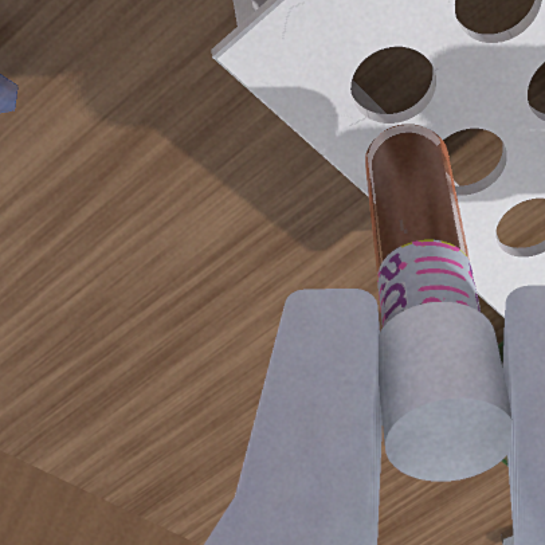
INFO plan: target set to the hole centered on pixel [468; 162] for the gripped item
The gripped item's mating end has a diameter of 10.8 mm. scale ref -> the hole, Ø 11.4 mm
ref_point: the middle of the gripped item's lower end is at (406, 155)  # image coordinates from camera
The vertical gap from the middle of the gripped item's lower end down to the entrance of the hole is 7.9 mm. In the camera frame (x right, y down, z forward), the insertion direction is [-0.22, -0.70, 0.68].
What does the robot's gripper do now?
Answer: Tilt the gripped item's back end 6° right, pivoting on its tip. Move the gripped item 7.5 mm right and 10.9 mm to the far side. Then guide it straight in.
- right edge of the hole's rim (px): (505, 148)
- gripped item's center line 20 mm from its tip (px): (422, 257)
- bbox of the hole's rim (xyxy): [428, 128, 506, 195]
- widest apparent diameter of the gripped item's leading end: 75 px
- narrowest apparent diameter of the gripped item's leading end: 61 px
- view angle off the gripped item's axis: 36°
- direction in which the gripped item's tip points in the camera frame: [-0.11, -0.72, 0.68]
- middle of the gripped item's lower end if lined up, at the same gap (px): (481, 196)
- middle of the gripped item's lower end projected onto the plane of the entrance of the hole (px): (394, 121)
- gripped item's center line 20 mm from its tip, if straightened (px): (439, 254)
